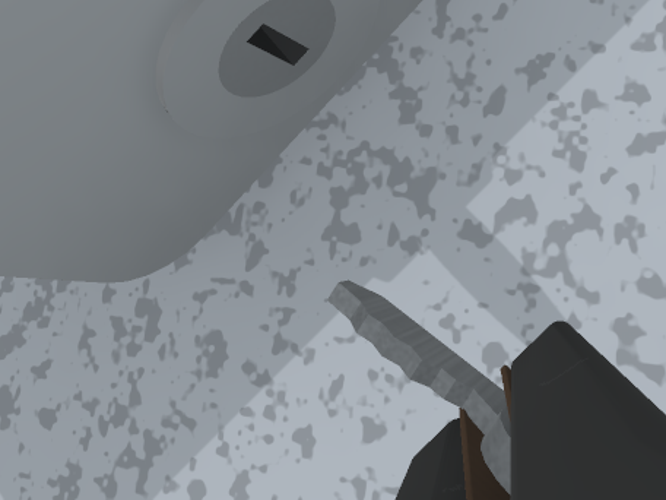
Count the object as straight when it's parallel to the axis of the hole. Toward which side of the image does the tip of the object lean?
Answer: Left
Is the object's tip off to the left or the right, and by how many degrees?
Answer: The left, 13°
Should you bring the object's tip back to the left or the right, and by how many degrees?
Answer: The right, 13°
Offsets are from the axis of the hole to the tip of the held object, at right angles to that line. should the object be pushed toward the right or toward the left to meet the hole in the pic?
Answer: toward the right
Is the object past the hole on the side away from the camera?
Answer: Yes
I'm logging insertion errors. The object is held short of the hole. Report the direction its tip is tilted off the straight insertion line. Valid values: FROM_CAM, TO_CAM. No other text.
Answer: TO_CAM
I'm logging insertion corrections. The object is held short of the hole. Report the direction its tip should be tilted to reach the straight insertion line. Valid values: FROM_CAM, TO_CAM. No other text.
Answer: FROM_CAM
